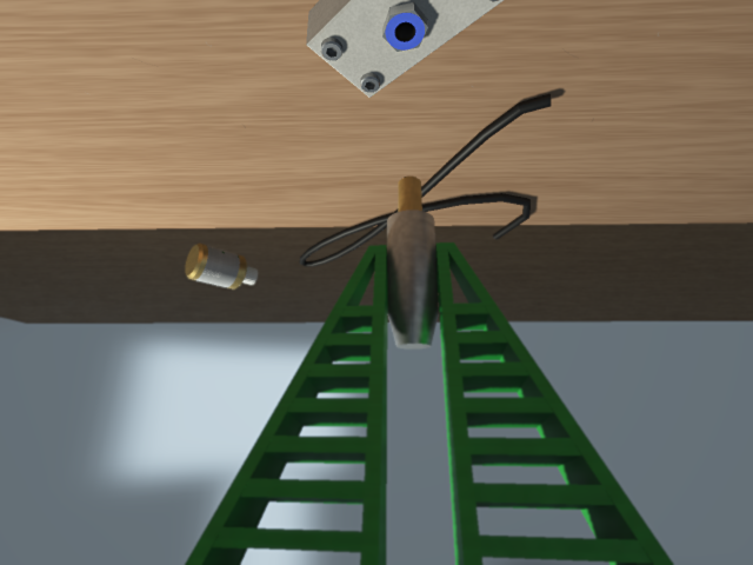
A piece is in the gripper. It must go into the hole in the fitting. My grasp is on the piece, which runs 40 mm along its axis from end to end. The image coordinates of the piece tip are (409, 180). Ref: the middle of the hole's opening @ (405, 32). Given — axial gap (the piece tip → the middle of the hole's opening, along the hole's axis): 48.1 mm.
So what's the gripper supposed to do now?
It's lined up and straight, so guide it straight in.
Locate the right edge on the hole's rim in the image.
(415, 31)
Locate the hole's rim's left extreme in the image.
(394, 33)
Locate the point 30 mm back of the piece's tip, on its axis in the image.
(412, 301)
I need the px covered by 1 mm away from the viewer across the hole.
3.4
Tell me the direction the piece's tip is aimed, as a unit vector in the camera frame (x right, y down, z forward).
[0.01, -0.95, 0.32]
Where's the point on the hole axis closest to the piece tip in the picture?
(409, 180)
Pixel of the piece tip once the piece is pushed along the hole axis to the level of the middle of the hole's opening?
(405, 32)
